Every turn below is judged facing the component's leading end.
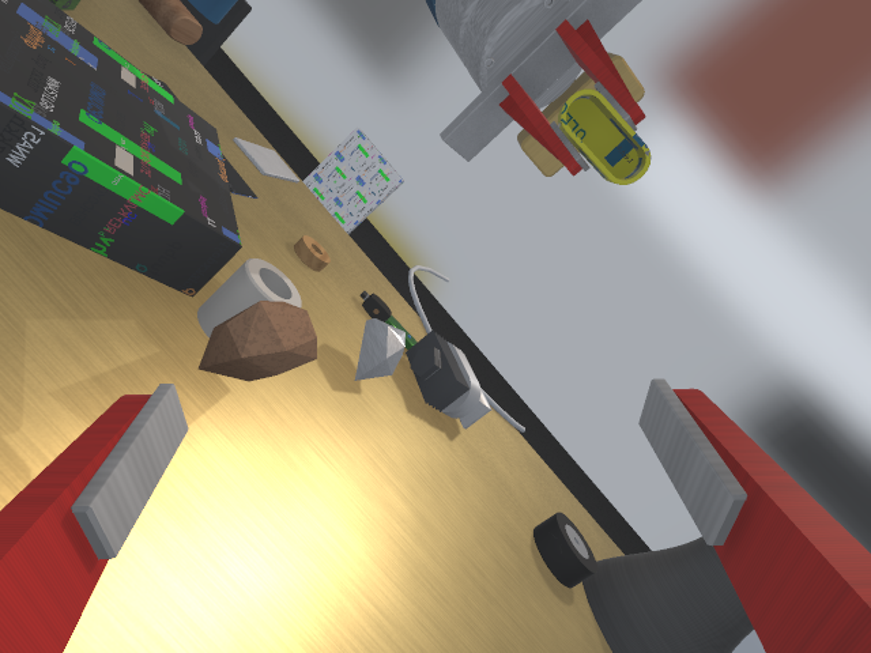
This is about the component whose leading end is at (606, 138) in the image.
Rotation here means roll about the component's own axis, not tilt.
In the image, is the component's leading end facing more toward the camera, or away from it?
Toward

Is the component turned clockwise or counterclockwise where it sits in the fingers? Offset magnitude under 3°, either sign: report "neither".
Counterclockwise
